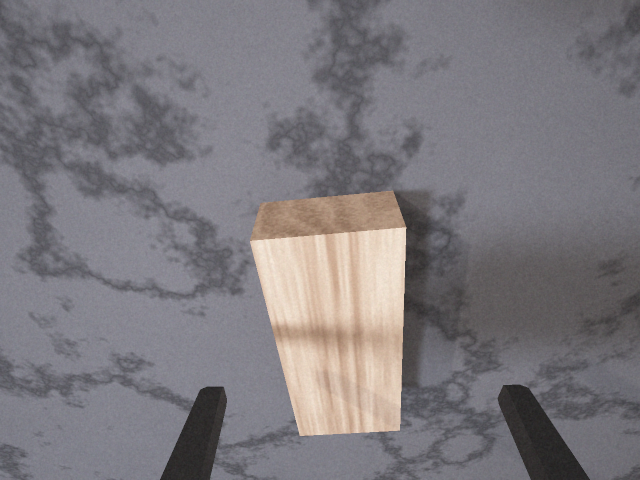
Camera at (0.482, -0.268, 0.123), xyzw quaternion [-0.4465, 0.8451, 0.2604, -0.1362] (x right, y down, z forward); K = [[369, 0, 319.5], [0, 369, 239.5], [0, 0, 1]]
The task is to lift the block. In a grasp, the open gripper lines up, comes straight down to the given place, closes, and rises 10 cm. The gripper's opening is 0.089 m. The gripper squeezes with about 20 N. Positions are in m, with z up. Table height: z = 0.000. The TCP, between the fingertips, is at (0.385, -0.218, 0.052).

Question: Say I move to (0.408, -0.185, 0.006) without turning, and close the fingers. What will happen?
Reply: A finger hits the block on the way in.

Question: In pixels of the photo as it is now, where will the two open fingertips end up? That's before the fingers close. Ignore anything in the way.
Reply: (154, 296) and (362, 294)
